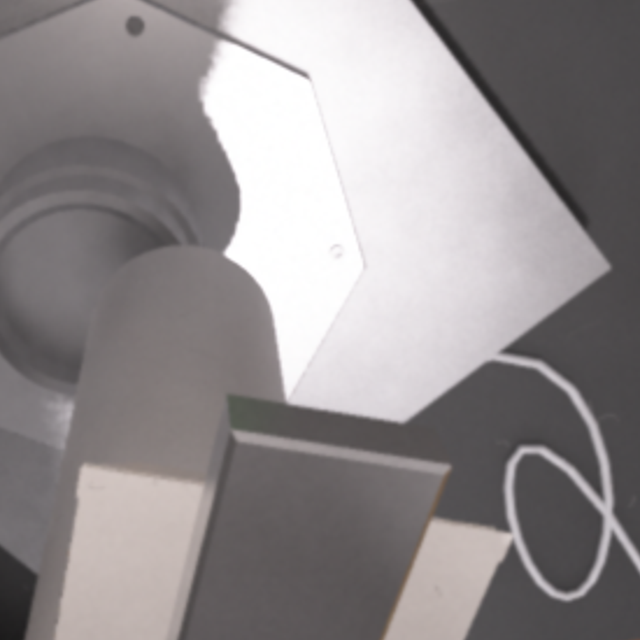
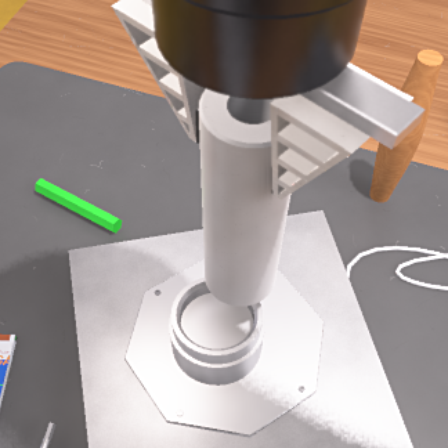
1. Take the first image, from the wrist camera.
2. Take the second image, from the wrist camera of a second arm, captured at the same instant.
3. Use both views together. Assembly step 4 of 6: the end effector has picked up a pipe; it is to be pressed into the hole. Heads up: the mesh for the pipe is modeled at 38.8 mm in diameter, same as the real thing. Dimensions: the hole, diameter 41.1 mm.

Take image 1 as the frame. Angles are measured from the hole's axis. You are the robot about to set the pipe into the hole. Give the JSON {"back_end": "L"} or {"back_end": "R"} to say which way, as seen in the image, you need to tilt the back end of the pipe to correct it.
{"back_end": "R"}
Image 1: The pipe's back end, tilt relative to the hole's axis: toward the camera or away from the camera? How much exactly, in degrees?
1.3° away
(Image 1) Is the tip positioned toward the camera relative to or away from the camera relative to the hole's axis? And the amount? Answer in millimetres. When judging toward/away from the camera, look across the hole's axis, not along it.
0.1 mm away
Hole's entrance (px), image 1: (83, 305)
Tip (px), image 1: (183, 333)
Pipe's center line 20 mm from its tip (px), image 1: (181, 378)
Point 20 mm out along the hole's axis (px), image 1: (77, 343)
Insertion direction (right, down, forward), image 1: [0.00, -0.53, 0.85]
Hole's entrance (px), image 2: (217, 314)
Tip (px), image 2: (240, 275)
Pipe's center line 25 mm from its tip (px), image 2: (242, 249)
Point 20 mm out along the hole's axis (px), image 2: (217, 294)
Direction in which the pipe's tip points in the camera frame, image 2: [-0.03, 0.44, 0.90]
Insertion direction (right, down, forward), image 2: [-0.03, 0.48, 0.88]
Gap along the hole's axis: 11.9 mm
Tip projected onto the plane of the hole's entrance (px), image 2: (239, 287)
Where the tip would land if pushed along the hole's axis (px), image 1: (182, 311)
